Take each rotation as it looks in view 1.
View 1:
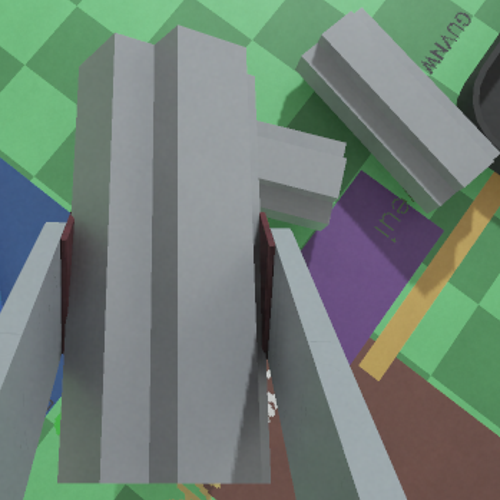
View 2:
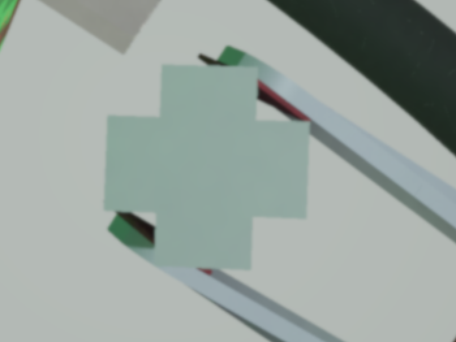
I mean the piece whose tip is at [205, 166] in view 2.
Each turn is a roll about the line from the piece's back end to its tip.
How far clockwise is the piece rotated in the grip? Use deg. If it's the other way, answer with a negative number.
30.9
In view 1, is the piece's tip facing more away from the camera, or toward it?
Away
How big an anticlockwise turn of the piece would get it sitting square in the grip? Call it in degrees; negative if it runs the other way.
30.9
